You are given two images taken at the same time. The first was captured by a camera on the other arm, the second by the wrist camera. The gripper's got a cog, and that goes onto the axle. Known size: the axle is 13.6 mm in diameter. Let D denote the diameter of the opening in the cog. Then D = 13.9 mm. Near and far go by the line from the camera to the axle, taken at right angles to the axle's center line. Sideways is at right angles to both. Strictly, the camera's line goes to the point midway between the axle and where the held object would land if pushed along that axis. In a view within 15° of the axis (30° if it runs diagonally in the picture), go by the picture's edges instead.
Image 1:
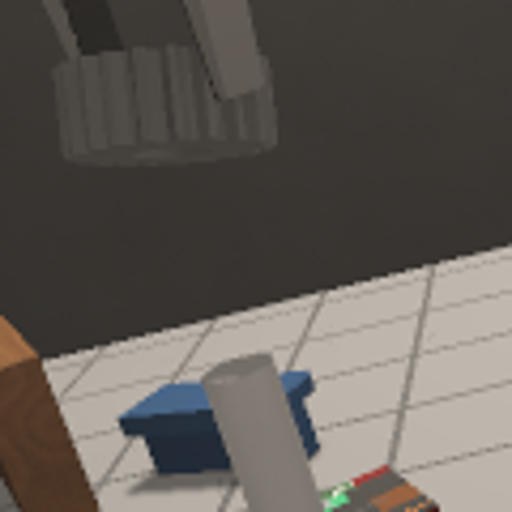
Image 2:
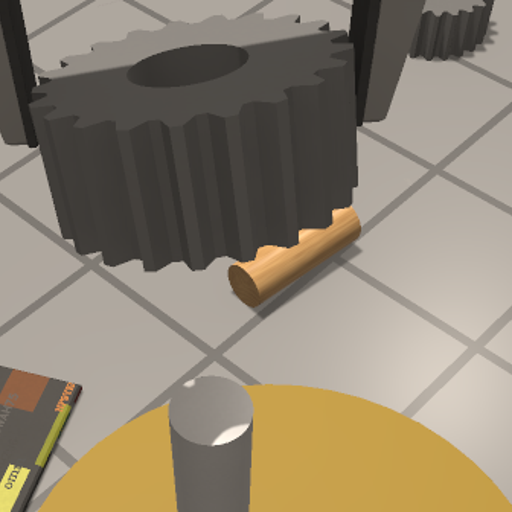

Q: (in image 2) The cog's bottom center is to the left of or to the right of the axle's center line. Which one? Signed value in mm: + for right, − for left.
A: 0.1
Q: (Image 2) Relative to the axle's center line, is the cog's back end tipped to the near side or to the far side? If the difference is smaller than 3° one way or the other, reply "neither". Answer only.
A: Far side
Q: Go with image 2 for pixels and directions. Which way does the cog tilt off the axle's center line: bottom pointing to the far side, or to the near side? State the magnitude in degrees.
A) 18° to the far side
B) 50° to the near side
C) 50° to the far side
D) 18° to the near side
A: D
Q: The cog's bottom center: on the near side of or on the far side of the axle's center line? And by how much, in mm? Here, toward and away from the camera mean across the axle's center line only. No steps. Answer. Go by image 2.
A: Far side, 2.3 mm
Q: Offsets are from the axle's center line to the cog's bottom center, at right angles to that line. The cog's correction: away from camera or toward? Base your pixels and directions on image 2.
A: Toward the camera.
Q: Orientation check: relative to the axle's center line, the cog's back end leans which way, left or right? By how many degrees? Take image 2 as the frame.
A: Left, 6°
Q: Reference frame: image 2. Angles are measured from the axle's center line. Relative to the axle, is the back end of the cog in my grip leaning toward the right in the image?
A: No
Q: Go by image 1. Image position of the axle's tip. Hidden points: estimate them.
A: (237, 368)
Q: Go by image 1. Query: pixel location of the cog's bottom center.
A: (173, 153)
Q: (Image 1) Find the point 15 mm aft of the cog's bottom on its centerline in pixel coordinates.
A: (164, 70)
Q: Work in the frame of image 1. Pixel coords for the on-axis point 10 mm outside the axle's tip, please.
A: (220, 320)
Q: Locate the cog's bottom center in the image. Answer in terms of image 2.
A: (206, 196)
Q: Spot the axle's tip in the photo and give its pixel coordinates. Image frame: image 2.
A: (210, 409)
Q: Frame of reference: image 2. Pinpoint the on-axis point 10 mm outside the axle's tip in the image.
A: (209, 371)
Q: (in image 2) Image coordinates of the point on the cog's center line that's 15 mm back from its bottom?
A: (188, 72)
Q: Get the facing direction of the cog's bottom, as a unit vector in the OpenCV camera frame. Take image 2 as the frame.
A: [0.15, 0.76, 0.63]
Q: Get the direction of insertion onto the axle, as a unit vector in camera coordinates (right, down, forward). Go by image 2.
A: [0.04, 0.54, 0.84]
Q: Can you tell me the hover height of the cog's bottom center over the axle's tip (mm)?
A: 42.0 mm
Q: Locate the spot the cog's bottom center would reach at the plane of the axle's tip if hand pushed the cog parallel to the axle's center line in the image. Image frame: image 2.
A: (210, 398)
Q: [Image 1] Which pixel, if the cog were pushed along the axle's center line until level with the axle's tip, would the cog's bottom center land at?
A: (247, 363)
